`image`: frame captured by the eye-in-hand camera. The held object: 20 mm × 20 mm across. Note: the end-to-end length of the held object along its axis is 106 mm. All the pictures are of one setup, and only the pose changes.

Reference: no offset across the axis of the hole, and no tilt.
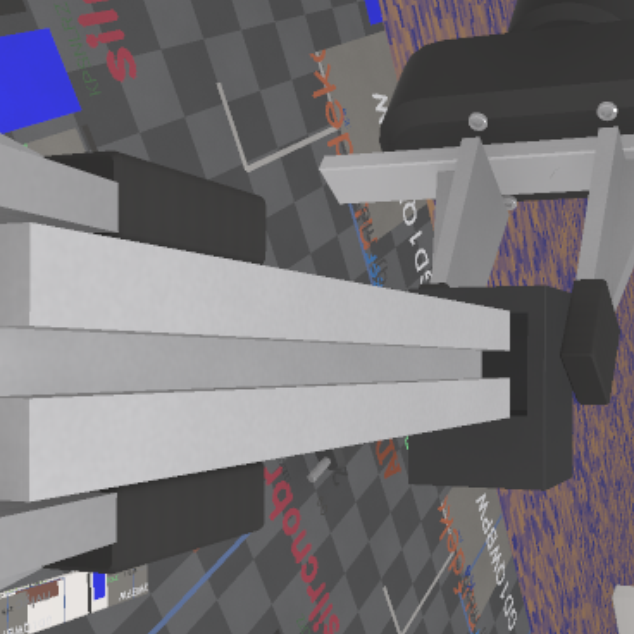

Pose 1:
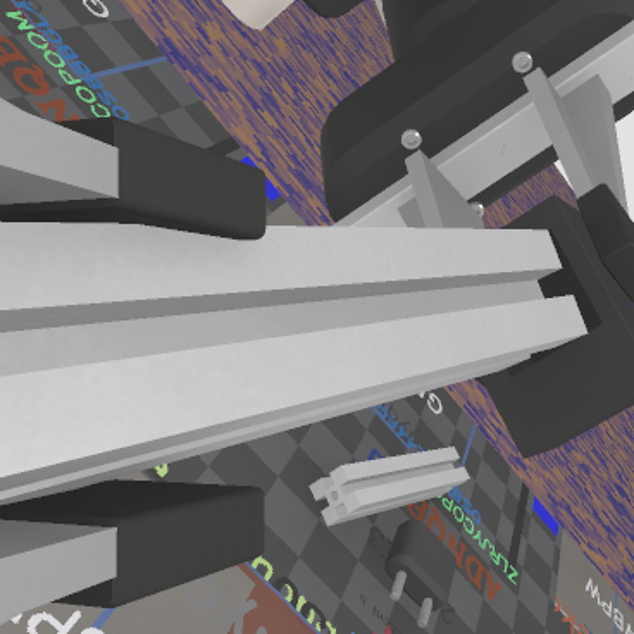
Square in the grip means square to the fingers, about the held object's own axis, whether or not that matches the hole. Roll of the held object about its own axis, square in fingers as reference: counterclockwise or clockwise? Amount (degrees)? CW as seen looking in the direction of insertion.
Counterclockwise, 20 deg
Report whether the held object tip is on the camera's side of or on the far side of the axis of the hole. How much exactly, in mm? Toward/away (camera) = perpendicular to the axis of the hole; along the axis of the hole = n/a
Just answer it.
0 mm
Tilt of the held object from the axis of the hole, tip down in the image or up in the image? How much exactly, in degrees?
Up, 10 deg
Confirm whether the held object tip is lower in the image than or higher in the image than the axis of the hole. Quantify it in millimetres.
0 mm
